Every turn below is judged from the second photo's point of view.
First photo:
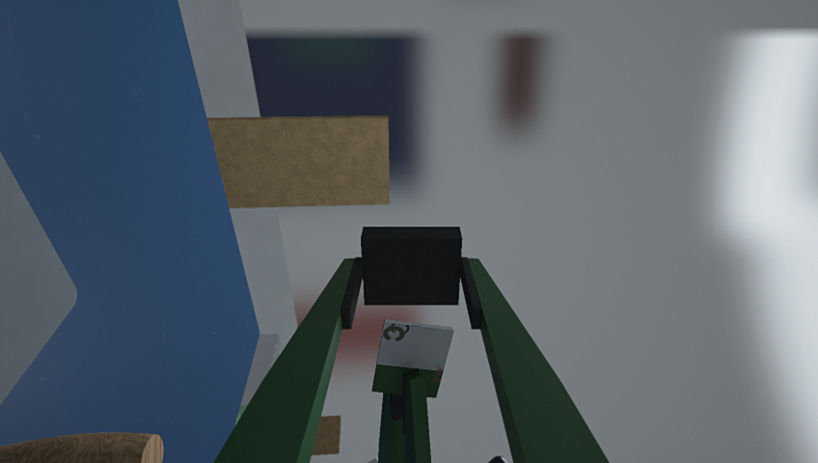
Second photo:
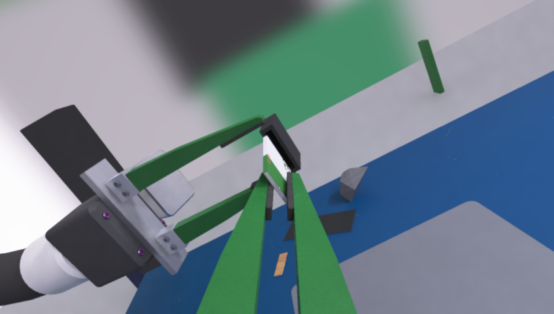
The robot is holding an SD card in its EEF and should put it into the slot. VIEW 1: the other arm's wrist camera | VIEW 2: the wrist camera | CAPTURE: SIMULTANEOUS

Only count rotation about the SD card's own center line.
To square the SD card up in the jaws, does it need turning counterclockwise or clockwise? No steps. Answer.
Clockwise

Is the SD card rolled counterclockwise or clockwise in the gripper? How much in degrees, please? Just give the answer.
31° counterclockwise
